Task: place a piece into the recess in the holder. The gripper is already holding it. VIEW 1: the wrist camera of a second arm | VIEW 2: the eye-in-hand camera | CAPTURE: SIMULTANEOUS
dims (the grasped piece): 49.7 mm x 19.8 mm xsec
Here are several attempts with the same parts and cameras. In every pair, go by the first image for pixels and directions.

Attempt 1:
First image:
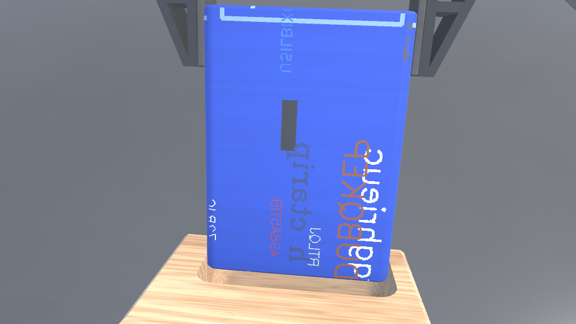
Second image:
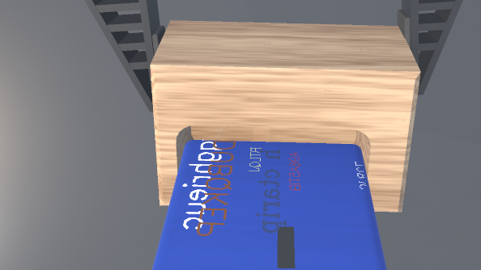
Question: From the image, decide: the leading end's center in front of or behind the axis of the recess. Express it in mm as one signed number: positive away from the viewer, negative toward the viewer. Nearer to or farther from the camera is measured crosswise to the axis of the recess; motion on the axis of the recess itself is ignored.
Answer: 0.0
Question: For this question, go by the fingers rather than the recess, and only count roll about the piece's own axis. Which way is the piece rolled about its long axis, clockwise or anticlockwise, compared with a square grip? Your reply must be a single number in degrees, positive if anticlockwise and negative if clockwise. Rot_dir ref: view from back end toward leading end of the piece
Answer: 0.0
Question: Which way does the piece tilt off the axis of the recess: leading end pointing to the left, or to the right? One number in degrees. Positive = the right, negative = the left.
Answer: 0.0
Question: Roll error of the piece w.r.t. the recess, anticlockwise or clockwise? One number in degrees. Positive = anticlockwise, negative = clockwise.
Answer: 0.0
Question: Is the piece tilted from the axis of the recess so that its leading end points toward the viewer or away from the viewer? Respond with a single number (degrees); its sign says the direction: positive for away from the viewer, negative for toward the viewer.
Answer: 0.0
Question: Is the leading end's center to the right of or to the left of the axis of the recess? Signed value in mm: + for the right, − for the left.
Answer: 0.0
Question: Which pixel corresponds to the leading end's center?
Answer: [297, 258]
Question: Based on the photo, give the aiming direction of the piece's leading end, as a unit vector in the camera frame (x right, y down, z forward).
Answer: [-0.04, 0.96, 0.26]
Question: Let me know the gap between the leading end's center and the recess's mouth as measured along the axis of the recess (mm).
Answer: 2.3 mm

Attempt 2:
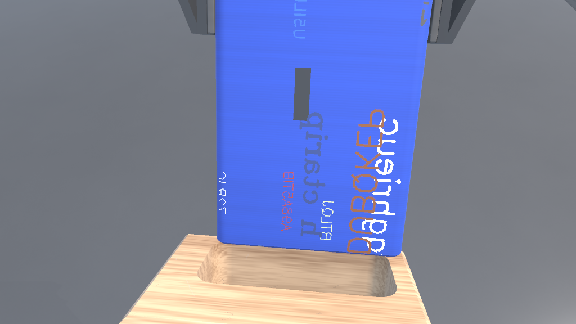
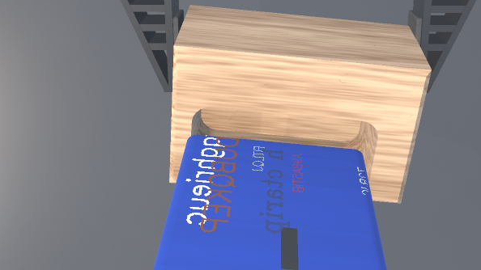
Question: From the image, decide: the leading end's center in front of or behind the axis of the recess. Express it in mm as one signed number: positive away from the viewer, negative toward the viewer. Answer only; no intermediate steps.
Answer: -0.1
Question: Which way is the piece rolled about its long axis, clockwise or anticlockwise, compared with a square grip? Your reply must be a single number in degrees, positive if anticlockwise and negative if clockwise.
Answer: -4.3
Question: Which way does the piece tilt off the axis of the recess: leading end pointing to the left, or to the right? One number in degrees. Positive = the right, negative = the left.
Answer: -0.1
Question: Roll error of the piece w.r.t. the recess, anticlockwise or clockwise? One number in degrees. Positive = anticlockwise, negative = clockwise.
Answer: 0.0
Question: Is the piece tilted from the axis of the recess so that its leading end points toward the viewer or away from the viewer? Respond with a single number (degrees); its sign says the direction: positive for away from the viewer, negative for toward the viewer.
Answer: 0.4
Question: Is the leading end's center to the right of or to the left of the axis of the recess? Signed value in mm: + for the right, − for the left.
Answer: 2.8
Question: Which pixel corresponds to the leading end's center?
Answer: [308, 235]
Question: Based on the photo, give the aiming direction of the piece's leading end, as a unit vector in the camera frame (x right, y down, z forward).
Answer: [-0.04, 0.96, 0.27]
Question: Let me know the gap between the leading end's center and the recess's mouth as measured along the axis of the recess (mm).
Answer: 10.1 mm

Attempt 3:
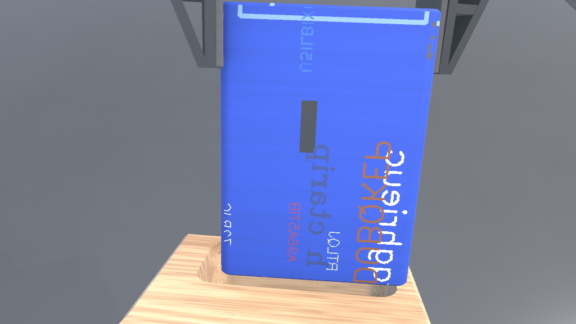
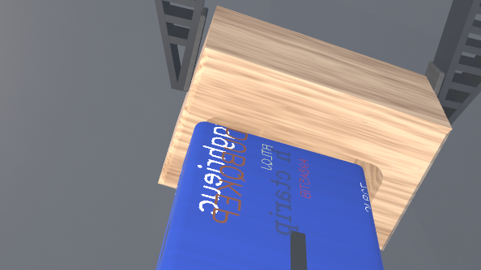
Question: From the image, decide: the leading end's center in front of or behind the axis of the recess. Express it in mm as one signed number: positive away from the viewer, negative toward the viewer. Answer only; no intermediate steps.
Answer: -2.7
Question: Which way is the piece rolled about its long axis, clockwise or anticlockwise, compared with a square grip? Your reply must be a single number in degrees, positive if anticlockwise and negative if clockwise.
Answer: -16.8
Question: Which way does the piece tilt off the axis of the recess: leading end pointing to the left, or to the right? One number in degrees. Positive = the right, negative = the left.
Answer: 0.0
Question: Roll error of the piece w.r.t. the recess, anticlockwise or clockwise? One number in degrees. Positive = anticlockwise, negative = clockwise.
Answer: 1.8
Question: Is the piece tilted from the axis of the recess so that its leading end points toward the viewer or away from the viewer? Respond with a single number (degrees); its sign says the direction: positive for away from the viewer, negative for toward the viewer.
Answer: 0.0
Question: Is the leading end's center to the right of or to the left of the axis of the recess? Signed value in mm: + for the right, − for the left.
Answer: 4.5
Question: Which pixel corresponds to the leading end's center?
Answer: [312, 262]
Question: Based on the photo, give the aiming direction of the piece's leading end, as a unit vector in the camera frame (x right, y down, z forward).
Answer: [-0.04, 0.96, 0.26]
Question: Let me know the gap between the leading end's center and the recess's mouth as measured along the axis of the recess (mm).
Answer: 2.7 mm
